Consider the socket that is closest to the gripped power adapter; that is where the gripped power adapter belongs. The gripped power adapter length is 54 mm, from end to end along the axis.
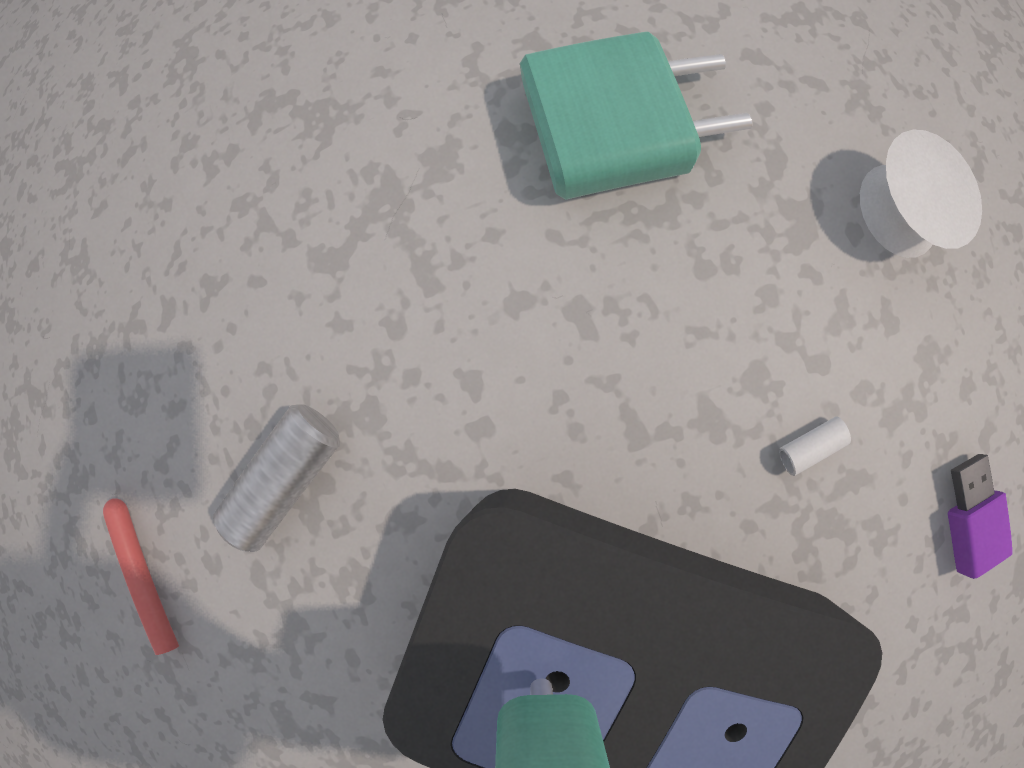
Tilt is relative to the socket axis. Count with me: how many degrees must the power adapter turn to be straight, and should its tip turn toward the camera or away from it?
2.0 degrees, away from the camera.
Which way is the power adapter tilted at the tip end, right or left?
Left
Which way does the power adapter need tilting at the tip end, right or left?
Right
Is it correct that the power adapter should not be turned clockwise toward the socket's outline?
No
